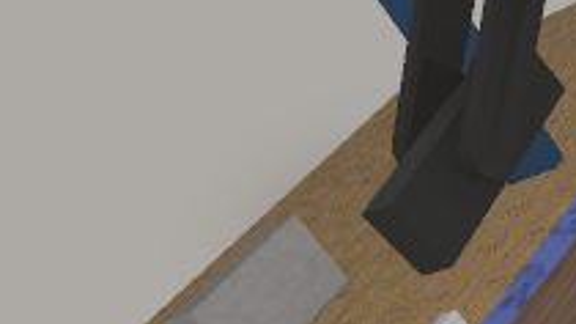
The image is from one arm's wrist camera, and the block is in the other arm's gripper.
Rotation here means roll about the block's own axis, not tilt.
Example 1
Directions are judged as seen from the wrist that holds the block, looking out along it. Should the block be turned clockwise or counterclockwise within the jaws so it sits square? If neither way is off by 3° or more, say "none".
Counterclockwise
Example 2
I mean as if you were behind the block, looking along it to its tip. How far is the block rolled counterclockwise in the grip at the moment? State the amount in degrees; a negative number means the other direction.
-16
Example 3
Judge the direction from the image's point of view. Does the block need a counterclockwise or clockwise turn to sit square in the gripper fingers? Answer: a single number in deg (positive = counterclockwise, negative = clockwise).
-16
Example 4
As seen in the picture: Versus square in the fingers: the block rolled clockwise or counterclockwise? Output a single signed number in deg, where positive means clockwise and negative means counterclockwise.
-16
